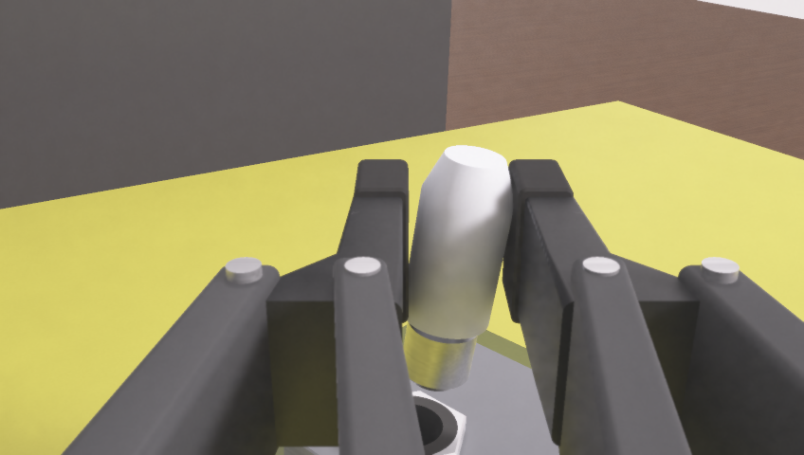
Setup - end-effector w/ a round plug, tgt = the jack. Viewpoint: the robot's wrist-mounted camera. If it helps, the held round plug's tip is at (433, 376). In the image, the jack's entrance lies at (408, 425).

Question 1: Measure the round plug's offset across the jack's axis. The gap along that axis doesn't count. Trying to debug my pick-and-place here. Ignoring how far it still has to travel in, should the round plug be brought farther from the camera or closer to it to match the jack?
Closer
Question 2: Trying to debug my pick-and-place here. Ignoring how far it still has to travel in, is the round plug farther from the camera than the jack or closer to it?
Farther
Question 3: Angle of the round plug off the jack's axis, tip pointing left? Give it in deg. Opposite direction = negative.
7
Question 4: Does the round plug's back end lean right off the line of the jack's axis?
Yes
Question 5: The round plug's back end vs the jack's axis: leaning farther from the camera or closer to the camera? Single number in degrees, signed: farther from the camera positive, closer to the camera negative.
0
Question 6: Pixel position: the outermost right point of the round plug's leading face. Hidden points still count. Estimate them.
(457, 380)
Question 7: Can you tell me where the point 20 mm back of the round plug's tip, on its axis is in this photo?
(450, 286)
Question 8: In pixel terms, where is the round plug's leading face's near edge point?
(433, 391)
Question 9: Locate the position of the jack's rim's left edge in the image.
(373, 423)
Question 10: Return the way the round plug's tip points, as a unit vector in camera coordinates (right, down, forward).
[-0.14, 0.90, 0.41]
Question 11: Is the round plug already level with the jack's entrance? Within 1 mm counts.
No
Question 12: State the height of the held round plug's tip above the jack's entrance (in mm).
11.0
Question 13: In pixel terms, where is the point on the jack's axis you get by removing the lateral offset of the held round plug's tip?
(409, 378)
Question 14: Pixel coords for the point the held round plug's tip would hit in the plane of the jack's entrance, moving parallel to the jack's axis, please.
(431, 423)
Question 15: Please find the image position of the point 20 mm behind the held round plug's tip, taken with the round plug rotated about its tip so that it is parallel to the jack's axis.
(437, 285)
